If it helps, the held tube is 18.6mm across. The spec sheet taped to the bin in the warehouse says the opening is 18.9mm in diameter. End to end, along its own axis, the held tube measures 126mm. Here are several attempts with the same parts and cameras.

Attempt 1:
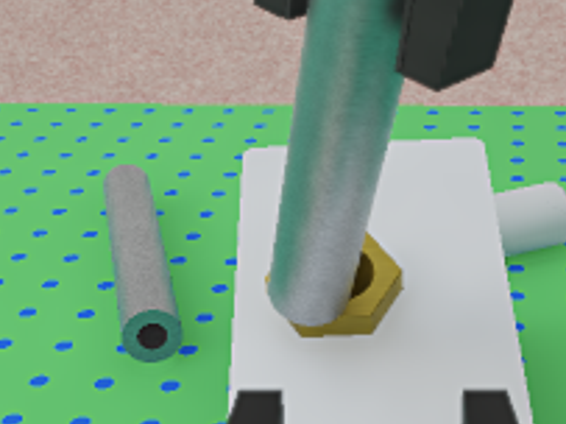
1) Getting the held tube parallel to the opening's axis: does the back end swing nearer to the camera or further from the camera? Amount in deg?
Further, 9 deg

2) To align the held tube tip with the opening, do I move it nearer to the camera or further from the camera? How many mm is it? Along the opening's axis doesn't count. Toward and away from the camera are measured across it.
Further, 7 mm

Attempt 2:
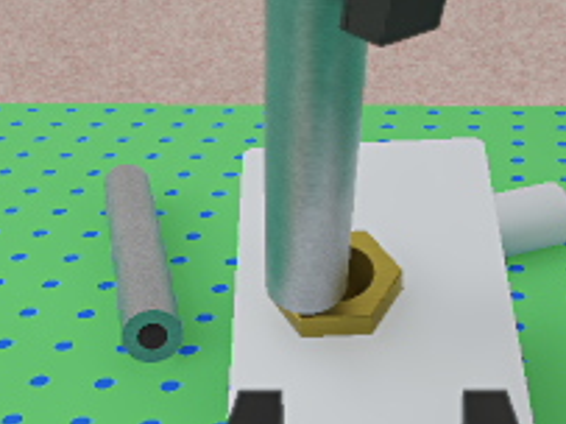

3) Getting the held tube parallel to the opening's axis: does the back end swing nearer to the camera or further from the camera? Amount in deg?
Further, 5 deg

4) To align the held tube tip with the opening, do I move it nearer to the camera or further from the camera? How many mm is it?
Further, 5 mm

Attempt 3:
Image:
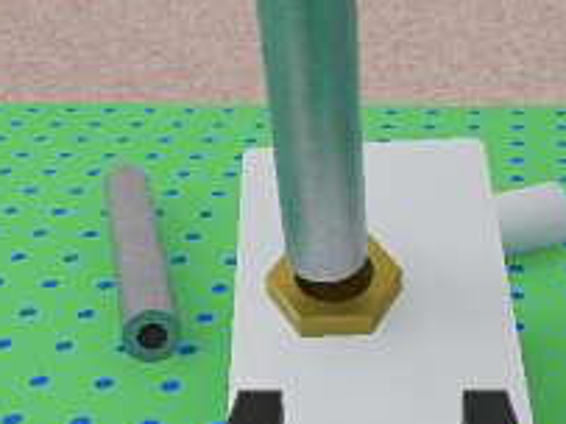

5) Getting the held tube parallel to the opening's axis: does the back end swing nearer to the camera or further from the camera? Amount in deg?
0 deg

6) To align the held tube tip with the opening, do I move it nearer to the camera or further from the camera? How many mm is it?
Further, 1 mm

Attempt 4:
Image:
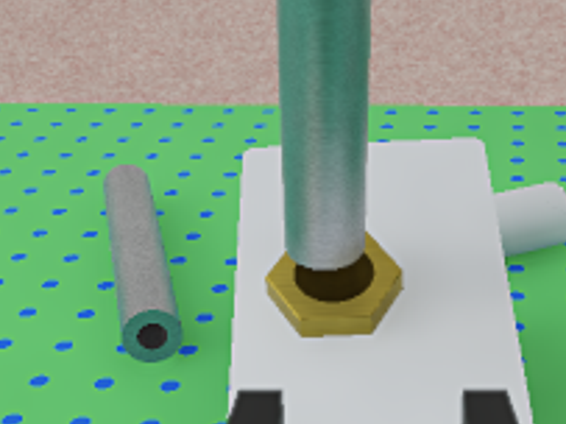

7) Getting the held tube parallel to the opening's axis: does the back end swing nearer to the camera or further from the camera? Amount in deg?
Nearer, 5 deg

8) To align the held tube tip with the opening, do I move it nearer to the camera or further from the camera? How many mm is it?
Nearer, 4 mm

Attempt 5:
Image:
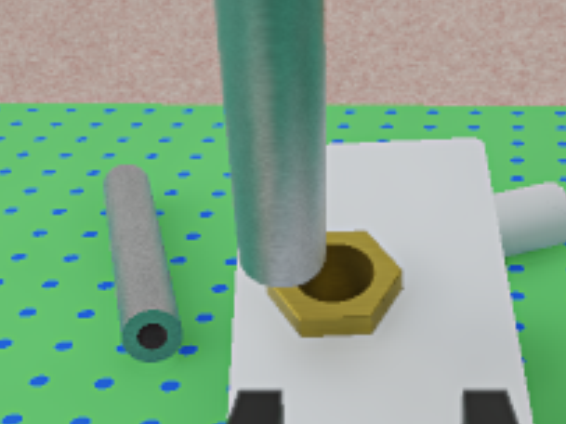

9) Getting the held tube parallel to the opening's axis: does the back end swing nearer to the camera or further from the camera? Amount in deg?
Further, 5 deg

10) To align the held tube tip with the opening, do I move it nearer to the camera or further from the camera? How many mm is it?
Further, 10 mm

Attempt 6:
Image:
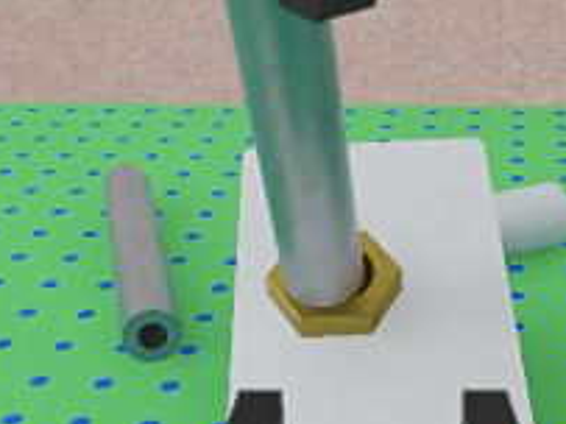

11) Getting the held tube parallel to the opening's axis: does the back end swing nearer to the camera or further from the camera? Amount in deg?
Further, 1 deg

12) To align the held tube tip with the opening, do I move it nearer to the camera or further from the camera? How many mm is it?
Further, 2 mm
